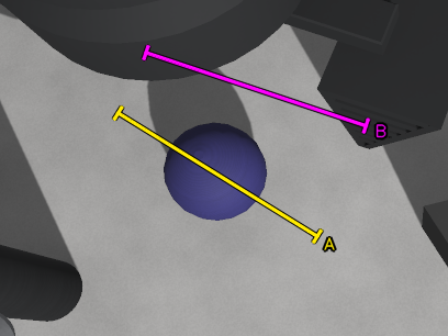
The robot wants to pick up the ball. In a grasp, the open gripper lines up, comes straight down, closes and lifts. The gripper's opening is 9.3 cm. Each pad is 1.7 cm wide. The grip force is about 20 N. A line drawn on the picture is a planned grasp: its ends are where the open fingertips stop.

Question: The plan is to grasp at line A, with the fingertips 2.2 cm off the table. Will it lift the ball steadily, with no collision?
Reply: Yes.
